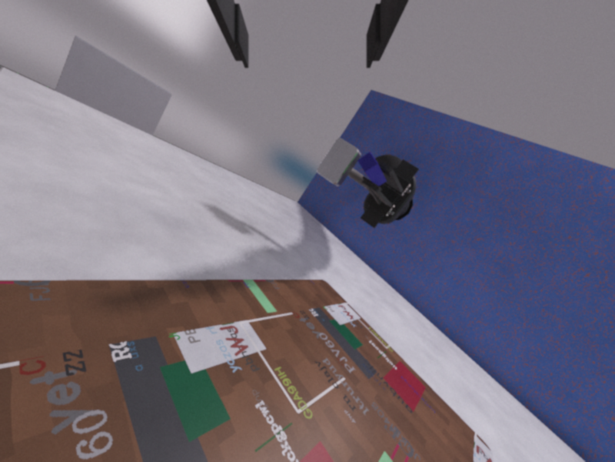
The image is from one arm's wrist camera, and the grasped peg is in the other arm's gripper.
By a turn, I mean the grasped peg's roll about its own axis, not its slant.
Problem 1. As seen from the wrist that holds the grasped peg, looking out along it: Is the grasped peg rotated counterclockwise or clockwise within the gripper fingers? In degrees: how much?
counterclockwise, 22.7°
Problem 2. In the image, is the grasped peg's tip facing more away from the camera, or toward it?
toward
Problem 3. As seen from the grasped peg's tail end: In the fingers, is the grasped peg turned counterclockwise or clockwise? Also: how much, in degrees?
counterclockwise, 22.7°
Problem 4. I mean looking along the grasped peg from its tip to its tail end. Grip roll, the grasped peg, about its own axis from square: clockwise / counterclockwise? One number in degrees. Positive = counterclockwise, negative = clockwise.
-22.7
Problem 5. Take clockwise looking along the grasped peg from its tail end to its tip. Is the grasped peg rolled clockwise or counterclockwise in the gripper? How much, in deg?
counterclockwise, 22.7°
